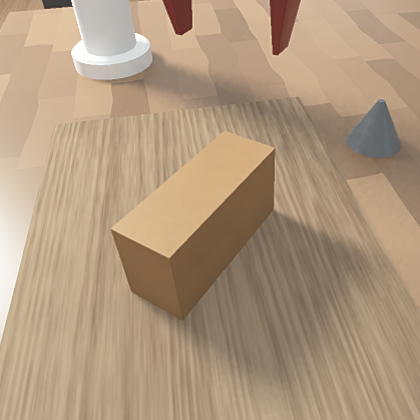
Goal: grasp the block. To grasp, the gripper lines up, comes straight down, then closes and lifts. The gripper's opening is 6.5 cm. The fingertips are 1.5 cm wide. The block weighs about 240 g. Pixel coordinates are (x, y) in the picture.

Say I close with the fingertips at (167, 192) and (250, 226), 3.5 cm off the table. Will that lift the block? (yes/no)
yes
